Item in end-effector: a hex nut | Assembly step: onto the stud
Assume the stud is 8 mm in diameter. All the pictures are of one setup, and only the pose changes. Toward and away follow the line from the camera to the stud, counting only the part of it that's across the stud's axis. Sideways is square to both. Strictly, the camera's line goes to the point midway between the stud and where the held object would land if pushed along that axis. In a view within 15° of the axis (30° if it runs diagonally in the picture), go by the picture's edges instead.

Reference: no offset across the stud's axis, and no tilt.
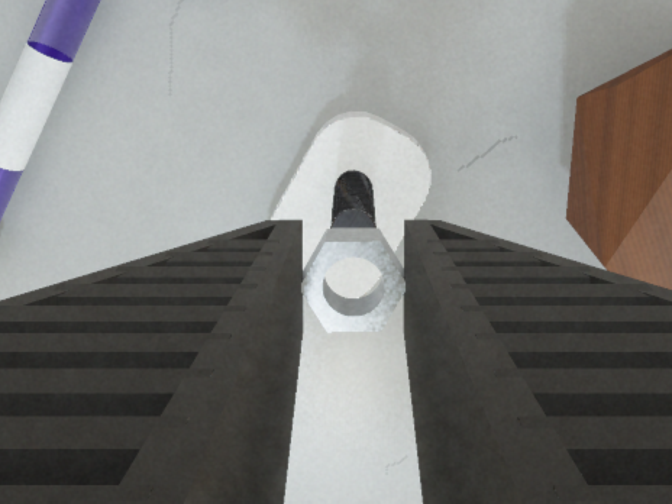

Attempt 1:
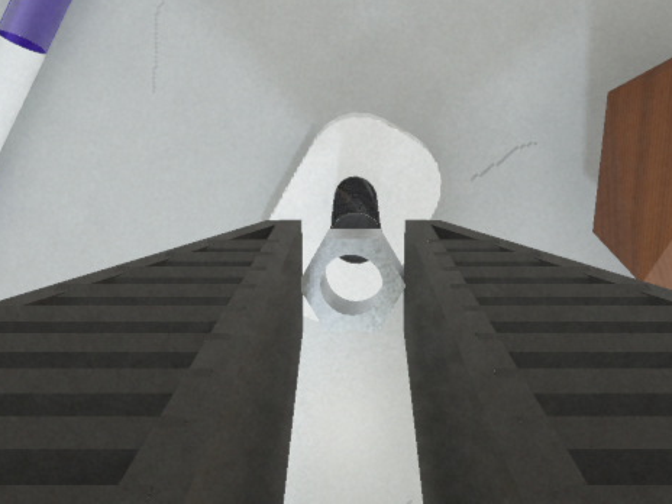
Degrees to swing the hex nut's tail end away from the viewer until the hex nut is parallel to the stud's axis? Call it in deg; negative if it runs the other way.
2

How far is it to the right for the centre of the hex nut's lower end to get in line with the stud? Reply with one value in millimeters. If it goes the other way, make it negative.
0.1

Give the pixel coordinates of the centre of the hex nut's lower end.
(355, 272)

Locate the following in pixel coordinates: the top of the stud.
(355, 238)

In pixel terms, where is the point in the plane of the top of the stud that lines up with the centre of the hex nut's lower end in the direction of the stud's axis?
(355, 266)

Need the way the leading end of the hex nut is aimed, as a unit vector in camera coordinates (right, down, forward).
[0.08, -0.12, 0.99]

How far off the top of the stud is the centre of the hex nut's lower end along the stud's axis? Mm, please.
Unclear when looking along the axis: probably 0 to 5 mm. A side view would help.

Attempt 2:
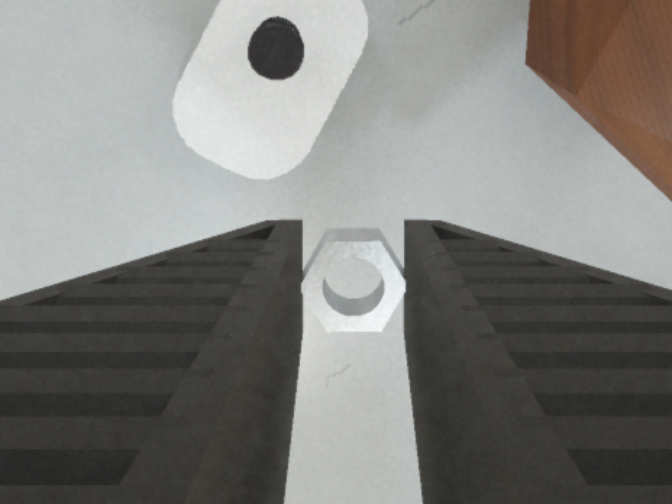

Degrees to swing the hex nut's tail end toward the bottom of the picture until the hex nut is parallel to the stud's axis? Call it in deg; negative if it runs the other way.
0

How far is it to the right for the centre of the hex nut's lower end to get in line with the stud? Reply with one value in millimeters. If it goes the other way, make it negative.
-10.5

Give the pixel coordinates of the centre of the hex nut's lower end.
(353, 270)

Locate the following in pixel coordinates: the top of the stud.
(276, 52)

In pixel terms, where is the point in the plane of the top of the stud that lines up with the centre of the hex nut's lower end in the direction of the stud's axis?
(353, 268)

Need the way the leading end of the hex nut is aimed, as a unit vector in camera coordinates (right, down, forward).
[0.00, -0.20, 0.98]

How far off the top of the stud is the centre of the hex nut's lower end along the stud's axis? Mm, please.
Unclear when looking along the axis: probably 0 to 3 mm. A side view would help.

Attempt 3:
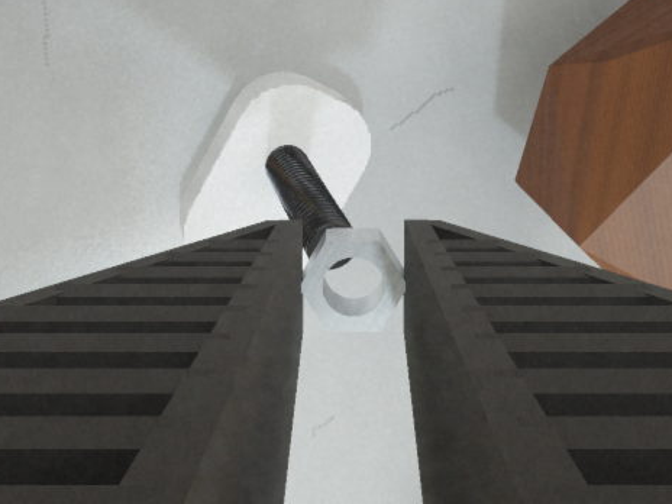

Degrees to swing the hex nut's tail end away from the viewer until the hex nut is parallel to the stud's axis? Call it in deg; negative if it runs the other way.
18

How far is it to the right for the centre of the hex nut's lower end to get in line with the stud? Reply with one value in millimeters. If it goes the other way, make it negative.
-0.9

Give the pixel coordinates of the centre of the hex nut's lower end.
(353, 270)

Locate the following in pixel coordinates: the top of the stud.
(333, 247)

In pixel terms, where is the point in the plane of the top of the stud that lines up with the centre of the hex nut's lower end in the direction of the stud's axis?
(348, 262)

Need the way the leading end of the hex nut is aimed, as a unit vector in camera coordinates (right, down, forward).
[0.00, -0.20, 0.98]

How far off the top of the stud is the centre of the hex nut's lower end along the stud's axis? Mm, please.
2.4 mm

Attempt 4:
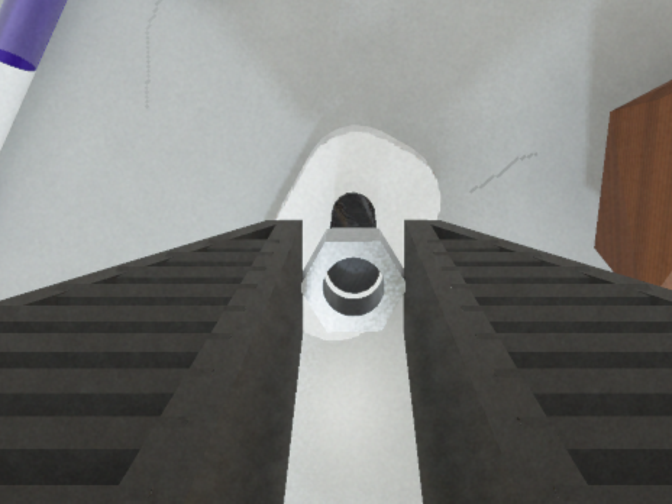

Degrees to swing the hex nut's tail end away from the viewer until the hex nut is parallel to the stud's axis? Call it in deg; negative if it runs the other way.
0

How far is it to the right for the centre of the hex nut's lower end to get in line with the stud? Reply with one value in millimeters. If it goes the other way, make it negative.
0.0

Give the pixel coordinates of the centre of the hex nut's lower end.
(353, 270)

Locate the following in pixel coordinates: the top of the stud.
(353, 268)

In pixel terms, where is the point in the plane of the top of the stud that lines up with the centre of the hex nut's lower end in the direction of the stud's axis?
(353, 270)

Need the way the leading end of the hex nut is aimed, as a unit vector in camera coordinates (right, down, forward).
[0.00, -0.20, 0.98]

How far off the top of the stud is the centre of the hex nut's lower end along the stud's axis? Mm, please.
0.2 mm

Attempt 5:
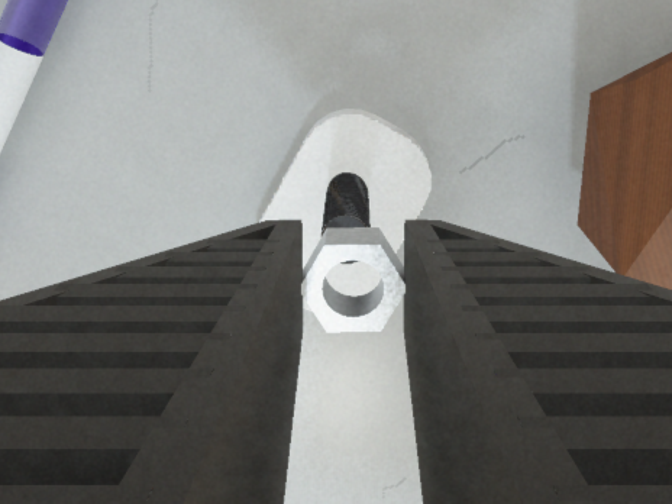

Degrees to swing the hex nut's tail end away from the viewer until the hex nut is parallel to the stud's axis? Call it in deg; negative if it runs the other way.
-4

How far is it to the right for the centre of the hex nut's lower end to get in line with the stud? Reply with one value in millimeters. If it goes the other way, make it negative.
-1.2

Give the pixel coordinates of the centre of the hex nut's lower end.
(353, 268)

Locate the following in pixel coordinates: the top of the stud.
(345, 240)

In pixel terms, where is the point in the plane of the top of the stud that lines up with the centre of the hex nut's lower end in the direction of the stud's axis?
(353, 253)

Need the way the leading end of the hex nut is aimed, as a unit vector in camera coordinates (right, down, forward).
[0.02, -0.27, 0.96]

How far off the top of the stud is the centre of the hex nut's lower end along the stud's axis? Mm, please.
7.3 mm

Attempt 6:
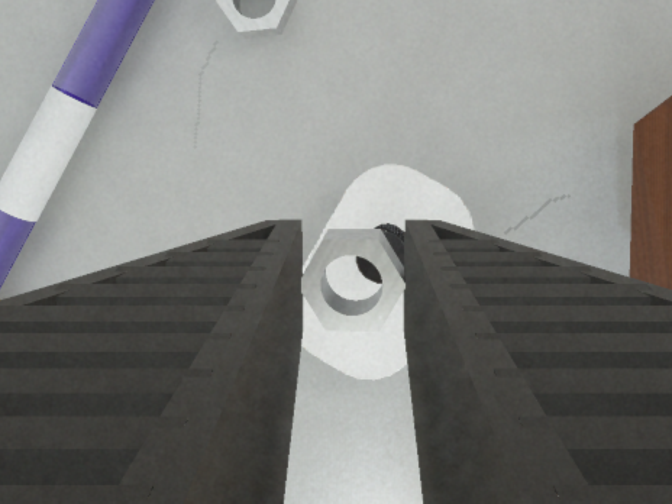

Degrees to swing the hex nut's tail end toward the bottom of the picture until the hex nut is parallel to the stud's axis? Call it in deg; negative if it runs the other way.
-11

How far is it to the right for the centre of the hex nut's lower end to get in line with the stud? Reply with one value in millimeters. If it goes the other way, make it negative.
3.8

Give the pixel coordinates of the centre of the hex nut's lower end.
(355, 271)

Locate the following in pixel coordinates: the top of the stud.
(382, 257)

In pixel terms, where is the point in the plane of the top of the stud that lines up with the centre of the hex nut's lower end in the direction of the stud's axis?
(356, 270)

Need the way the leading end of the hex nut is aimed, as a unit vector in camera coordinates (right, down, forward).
[0.07, -0.14, 0.99]

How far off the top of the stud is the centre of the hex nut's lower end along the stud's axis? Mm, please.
Unclear when looking along the axis: probably 0 to 4 mm. A side view would help.

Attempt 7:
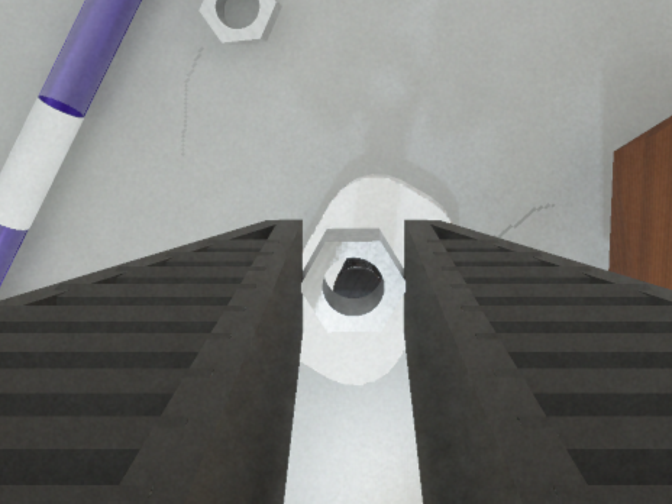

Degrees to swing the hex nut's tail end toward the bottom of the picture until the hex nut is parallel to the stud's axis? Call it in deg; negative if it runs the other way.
-8

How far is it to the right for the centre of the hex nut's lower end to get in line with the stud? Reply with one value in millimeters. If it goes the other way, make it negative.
0.3

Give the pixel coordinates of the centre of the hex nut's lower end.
(353, 270)

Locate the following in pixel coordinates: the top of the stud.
(358, 292)

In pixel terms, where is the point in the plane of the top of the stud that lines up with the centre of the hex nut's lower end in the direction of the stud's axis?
(356, 264)

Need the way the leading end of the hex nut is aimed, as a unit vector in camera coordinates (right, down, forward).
[0.00, -0.20, 0.98]

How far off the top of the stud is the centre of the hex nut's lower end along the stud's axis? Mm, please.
Unclear when looking along the axis: probably 0 to 7 mm. A side view would help.
